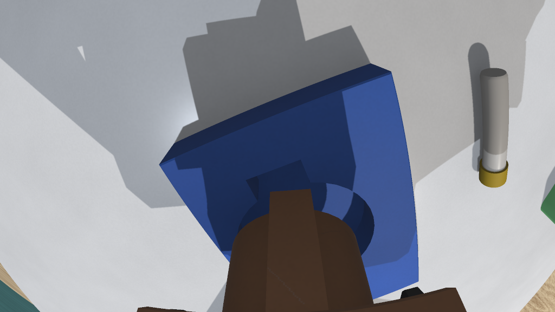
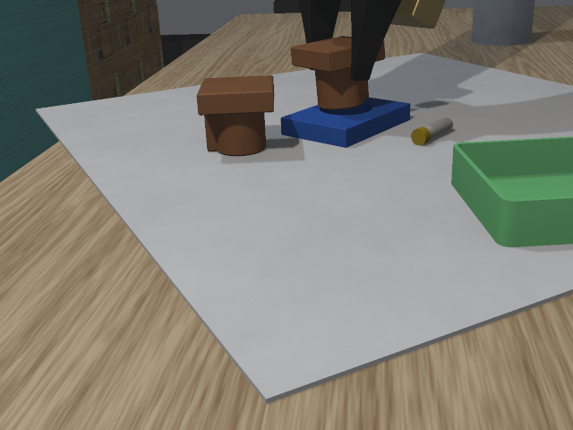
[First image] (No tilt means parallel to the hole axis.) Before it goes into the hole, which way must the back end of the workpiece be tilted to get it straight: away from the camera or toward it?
The back end must be tilted 3° toward the camera.

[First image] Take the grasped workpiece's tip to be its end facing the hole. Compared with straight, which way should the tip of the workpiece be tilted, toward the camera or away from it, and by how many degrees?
Away from the camera, 3°

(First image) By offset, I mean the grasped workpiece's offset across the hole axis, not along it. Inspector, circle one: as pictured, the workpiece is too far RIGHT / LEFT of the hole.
Left

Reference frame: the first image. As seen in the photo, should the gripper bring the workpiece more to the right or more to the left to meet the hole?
It should bring it more to the right.

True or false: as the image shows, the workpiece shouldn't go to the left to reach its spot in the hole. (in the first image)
True

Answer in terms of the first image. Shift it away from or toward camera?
Toward

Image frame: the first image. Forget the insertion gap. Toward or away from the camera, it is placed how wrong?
Too far away from the camera

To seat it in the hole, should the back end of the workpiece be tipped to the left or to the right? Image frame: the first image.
right

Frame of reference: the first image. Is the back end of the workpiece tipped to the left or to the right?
left

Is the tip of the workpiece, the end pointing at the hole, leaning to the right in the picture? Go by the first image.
Yes

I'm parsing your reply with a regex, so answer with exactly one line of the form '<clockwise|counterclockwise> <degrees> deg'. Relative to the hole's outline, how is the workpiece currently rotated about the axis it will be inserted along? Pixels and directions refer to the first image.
clockwise 17 deg
